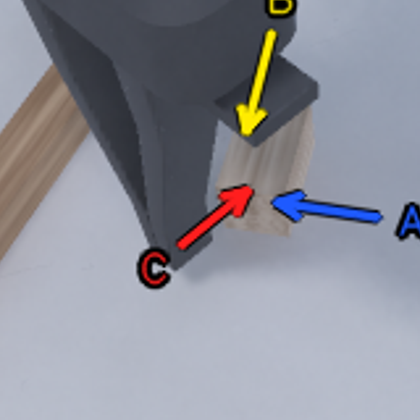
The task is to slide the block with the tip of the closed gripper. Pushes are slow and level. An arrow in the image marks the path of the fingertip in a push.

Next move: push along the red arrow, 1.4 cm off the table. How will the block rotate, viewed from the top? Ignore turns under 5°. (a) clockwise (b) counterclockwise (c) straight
c
